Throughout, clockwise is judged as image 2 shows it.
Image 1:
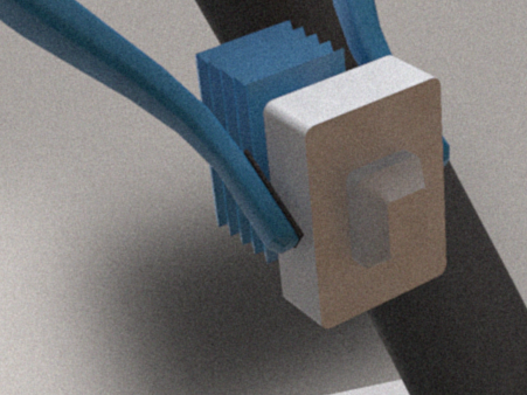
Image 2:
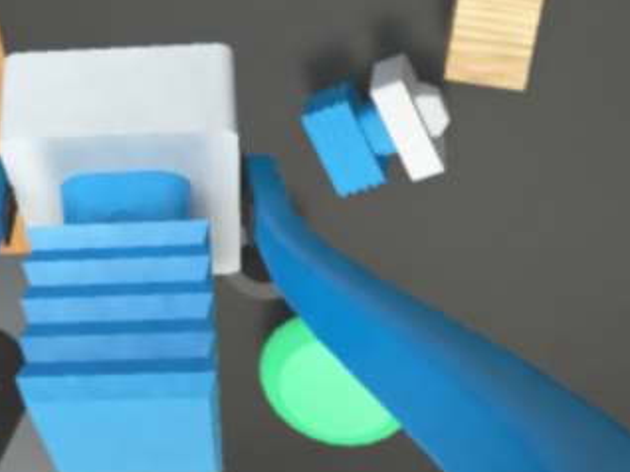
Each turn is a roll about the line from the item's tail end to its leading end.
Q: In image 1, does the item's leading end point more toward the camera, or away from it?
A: Toward
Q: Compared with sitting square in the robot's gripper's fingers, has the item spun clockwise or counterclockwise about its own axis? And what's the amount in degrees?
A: 5° counterclockwise
